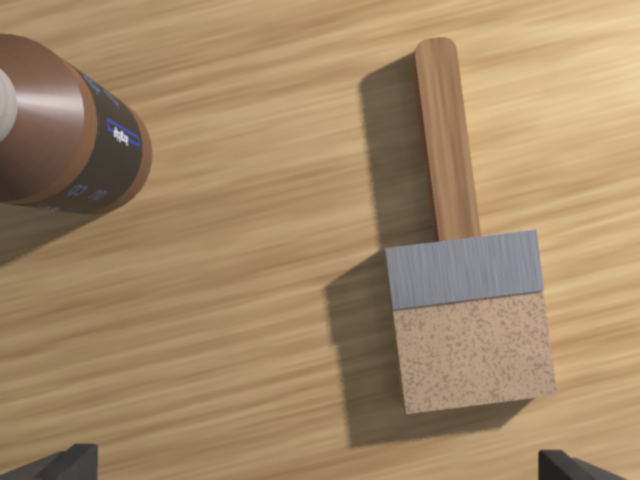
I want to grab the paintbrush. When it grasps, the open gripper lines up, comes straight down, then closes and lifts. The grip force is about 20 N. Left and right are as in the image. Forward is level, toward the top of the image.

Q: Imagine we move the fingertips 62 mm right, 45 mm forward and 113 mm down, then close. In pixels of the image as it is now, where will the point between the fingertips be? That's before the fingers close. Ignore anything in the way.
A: (461, 268)

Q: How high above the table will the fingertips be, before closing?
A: 8 mm

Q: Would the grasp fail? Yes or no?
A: No
